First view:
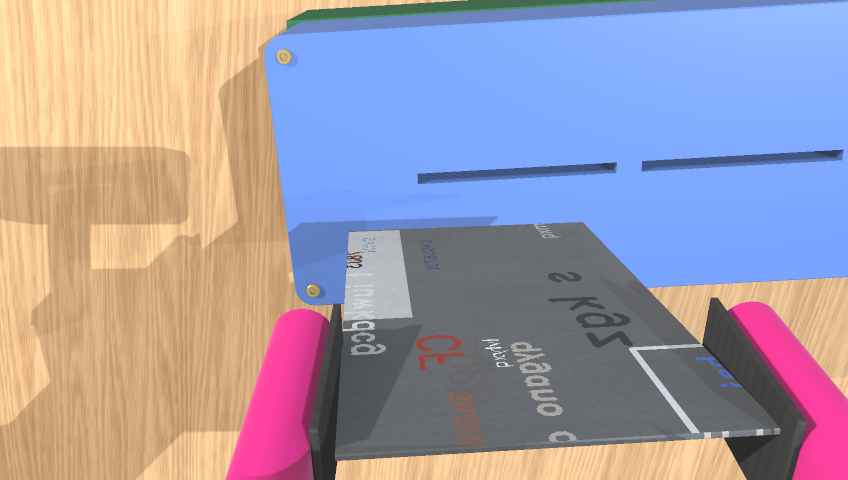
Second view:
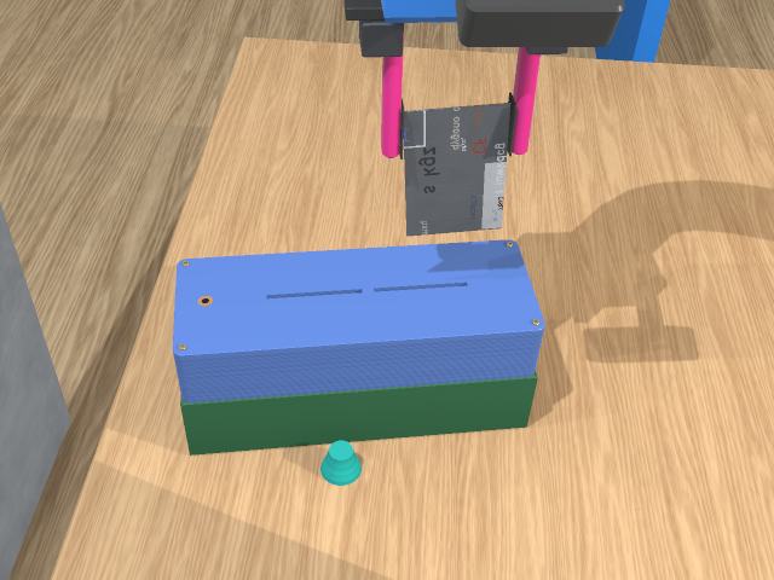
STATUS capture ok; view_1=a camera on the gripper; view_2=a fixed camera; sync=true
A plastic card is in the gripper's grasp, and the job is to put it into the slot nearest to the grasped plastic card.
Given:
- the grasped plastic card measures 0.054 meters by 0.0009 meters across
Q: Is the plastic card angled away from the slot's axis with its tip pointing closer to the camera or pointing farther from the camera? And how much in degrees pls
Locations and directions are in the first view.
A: 2° farther
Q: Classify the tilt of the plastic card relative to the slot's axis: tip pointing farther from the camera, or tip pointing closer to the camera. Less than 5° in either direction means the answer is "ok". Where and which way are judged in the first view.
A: ok
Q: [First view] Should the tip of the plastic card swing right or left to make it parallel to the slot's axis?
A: right
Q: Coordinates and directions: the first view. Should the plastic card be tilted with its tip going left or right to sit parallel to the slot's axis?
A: right
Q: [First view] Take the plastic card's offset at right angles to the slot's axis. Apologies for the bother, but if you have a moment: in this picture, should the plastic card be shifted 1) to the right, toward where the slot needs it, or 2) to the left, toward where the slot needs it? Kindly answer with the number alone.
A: 1
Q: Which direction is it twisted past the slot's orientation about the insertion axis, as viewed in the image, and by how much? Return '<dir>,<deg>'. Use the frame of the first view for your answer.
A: clockwise,2
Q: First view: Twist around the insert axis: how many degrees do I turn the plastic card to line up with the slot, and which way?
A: 2°, counterclockwise
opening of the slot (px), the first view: (516, 173)
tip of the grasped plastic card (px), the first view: (467, 228)
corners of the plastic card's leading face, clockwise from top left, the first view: (355, 230), (576, 222), (576, 225), (355, 234)
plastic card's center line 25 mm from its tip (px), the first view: (483, 266)
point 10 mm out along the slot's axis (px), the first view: (521, 183)
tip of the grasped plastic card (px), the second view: (454, 232)
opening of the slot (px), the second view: (420, 287)
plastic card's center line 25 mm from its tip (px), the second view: (454, 199)
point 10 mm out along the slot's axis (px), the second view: (421, 274)
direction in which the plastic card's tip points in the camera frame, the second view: [0.04, 0.68, 0.73]
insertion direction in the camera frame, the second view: [-0.03, 0.72, 0.69]
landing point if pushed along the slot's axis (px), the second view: (448, 285)
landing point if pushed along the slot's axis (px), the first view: (458, 176)
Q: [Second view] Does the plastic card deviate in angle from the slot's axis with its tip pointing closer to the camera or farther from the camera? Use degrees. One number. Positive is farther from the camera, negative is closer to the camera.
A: 4
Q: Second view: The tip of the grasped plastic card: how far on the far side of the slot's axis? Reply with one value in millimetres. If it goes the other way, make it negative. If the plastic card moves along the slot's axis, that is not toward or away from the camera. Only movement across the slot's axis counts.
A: 4
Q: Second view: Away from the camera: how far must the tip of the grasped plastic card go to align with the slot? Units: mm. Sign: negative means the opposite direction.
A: -4
